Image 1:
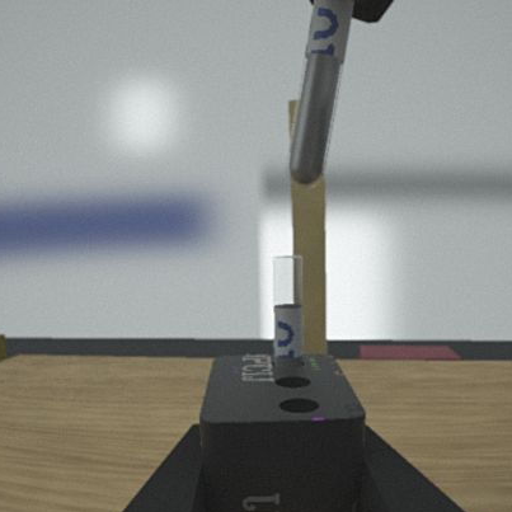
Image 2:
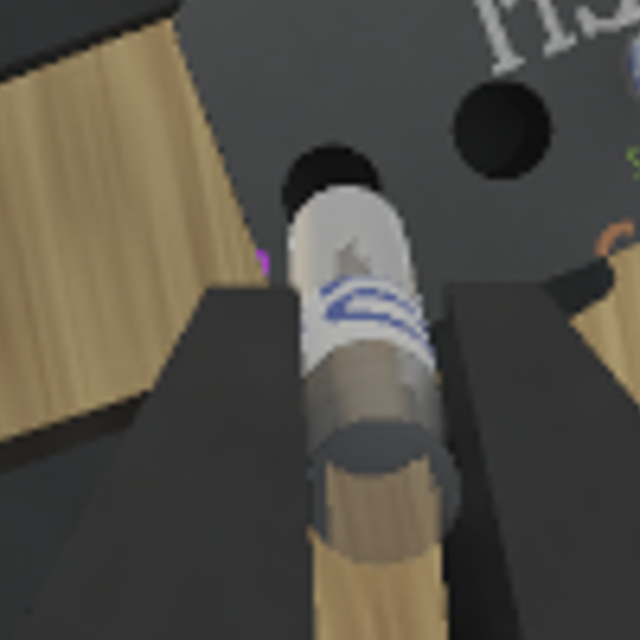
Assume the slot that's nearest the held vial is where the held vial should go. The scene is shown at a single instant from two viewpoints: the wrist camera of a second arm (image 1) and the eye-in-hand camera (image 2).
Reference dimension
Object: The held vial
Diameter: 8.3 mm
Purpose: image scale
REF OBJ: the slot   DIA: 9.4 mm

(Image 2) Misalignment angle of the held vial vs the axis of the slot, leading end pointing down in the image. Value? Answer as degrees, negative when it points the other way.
-12
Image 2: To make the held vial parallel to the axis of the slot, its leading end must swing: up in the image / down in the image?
down
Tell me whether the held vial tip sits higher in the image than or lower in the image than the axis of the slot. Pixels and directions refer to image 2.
lower
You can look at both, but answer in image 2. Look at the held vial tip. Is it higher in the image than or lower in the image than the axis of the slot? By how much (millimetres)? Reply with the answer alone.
lower, 1.2 mm
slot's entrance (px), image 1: (298, 405)
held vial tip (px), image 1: (301, 187)
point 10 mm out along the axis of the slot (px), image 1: (299, 363)
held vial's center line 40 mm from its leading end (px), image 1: (332, 10)
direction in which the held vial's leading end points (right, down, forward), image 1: [-0.16, 0.94, 0.31]
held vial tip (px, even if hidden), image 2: (344, 229)
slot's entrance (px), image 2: (332, 194)
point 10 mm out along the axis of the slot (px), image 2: (336, 198)
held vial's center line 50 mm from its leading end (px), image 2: (376, 450)
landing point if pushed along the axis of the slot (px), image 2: (323, 207)
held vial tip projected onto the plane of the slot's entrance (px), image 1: (302, 407)
